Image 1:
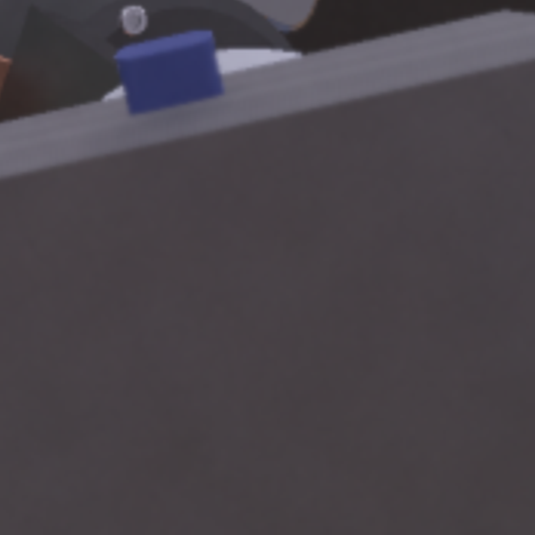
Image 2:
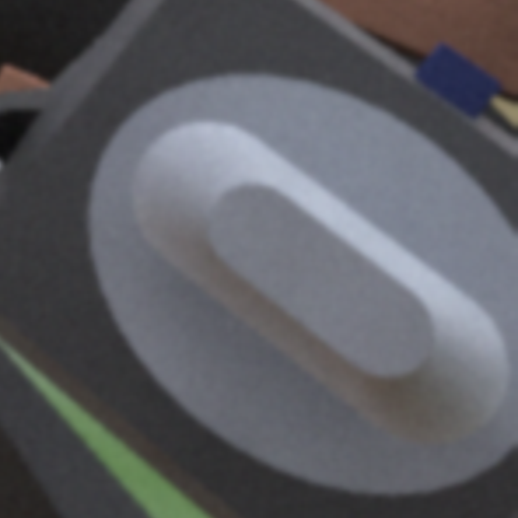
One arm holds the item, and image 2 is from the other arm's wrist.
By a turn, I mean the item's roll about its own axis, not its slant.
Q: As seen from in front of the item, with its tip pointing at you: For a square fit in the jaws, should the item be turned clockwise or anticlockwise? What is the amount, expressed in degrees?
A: Anticlockwise, 15 degrees

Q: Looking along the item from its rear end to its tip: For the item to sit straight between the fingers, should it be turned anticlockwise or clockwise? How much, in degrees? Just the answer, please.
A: Clockwise, 15 degrees

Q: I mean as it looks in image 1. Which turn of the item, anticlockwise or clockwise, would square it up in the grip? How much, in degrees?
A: Clockwise, 15 degrees

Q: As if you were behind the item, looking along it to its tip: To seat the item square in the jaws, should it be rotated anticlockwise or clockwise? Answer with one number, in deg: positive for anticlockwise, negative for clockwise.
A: -15
